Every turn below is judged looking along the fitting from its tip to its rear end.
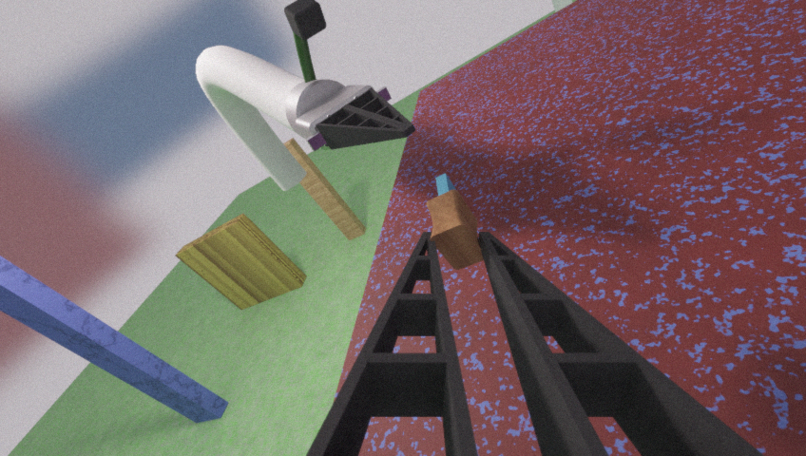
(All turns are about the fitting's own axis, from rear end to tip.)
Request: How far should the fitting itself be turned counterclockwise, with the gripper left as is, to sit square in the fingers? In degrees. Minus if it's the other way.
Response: 32
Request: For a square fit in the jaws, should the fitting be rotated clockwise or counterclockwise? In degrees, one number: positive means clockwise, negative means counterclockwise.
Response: -32
